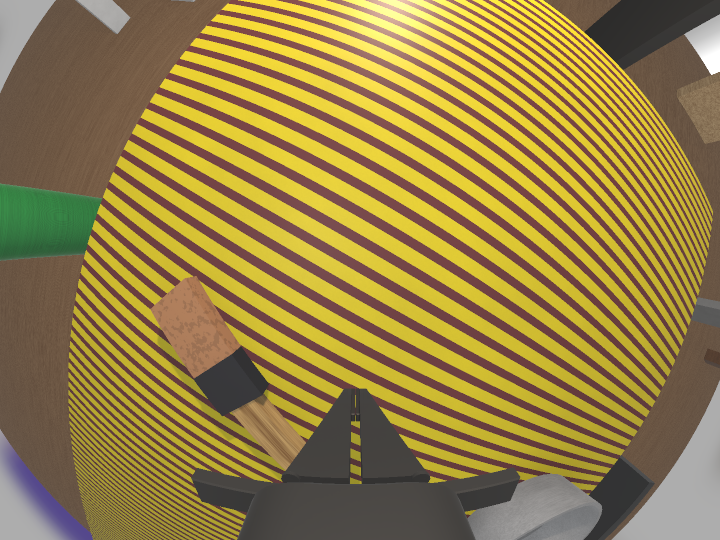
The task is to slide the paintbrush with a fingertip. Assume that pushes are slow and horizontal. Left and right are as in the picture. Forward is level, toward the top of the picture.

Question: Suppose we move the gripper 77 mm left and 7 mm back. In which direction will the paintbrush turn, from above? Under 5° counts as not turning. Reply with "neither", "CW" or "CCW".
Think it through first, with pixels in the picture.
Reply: The push goes from [355, 391] to [218, 394].
In the picture, it goes mostly left.
The center of mass is at [251, 408].
The push's line passes above the center of mass.
Pushing left, above the center of mass, turns it counterclockwise.
Answer: CCW
